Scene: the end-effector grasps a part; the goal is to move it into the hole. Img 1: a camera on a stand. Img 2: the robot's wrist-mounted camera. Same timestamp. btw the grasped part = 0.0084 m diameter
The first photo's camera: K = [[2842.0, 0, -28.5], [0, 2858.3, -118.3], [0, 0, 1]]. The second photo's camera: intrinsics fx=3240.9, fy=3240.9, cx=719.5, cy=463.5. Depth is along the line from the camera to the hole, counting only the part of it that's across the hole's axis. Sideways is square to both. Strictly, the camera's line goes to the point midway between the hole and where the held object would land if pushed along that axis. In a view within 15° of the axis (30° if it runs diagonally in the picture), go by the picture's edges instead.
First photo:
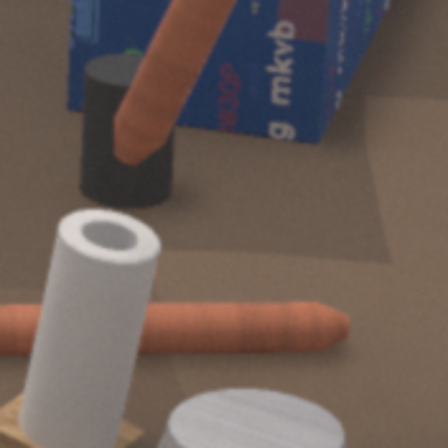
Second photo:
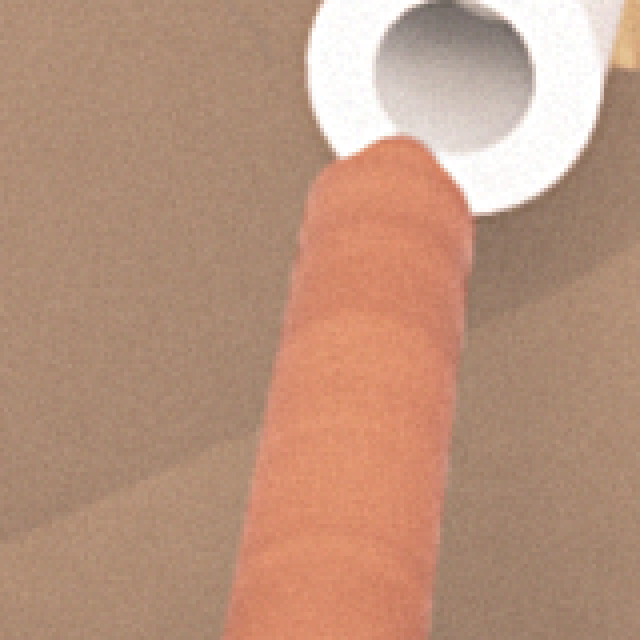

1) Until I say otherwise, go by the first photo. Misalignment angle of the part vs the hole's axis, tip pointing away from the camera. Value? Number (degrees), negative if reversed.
1.8

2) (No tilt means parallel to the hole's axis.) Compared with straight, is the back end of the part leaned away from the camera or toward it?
Toward the camera

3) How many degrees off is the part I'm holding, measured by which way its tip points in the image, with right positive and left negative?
-12.6°

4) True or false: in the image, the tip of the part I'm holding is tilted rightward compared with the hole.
False

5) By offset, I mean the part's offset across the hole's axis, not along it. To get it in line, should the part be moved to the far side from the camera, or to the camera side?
To the far side from the camera, 1 mm.

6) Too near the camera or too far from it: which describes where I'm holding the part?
Too near the camera.
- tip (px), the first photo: (126, 156)
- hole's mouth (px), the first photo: (110, 234)
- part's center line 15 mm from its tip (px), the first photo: (166, 77)
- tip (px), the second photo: (398, 167)
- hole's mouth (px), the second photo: (453, 78)
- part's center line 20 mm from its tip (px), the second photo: (363, 393)
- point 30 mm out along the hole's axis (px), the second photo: (378, 269)
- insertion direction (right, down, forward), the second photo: [0.04, -0.41, 0.91]
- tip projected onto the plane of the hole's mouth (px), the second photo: (432, 83)
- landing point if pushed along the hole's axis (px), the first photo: (109, 238)

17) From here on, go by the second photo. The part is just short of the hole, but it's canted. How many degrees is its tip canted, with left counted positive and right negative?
+6.9°

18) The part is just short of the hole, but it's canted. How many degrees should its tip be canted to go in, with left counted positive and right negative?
-6.9°
